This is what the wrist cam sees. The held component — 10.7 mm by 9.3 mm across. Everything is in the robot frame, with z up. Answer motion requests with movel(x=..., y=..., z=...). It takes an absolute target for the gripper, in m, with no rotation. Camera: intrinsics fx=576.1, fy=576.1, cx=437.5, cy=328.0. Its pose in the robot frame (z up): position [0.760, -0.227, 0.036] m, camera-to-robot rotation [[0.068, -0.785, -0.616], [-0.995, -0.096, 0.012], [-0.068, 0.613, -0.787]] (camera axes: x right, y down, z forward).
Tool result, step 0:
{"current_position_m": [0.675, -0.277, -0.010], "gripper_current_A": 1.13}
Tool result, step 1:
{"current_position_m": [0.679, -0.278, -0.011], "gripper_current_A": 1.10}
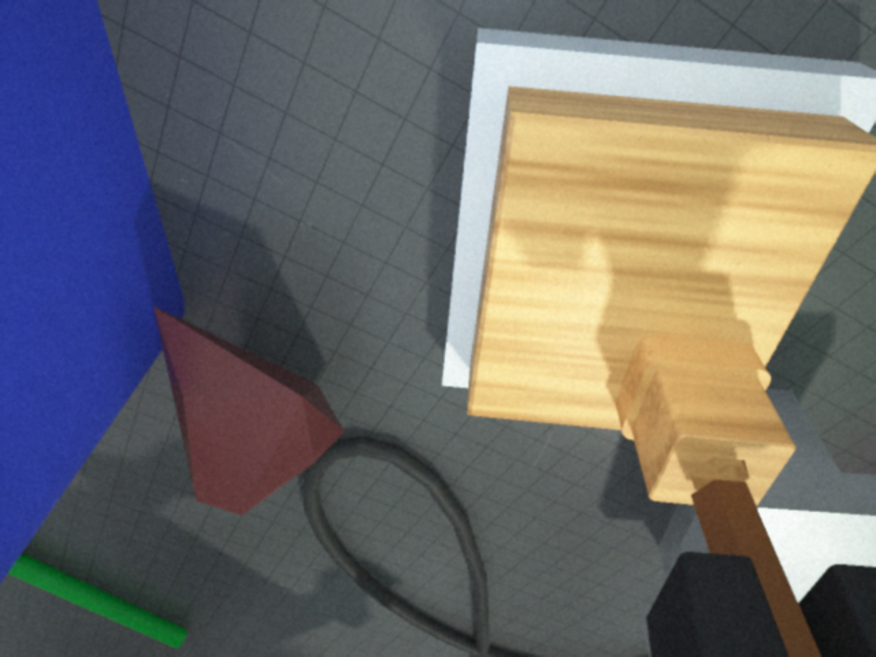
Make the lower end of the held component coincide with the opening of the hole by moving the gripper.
movel(x=0.680, y=-0.279, z=-0.015)
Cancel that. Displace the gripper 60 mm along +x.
movel(x=0.739, y=-0.278, z=-0.011)
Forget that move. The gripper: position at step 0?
[0.675, -0.277, -0.010]
